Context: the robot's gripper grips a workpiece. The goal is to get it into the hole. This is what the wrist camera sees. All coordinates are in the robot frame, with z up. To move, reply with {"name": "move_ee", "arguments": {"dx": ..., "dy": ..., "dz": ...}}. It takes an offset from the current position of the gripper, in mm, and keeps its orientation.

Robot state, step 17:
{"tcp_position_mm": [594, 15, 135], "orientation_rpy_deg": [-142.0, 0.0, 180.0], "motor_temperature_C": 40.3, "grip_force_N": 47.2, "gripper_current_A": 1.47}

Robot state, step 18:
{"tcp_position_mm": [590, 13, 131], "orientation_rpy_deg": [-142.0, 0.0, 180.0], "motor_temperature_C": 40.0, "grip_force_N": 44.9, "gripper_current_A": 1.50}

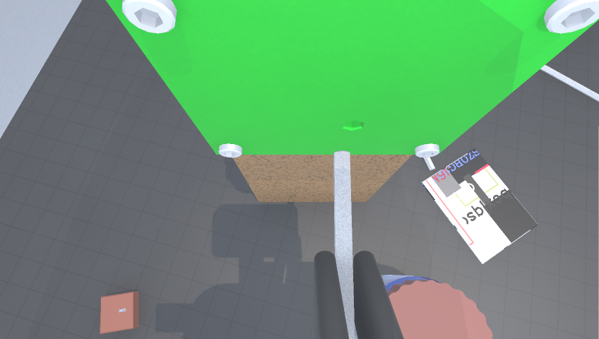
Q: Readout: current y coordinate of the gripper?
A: 13 mm
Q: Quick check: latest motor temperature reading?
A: 40.0 C
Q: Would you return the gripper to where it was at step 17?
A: {"name": "move_ee", "arguments": {"dx": 4, "dy": 2, "dz": 4}}
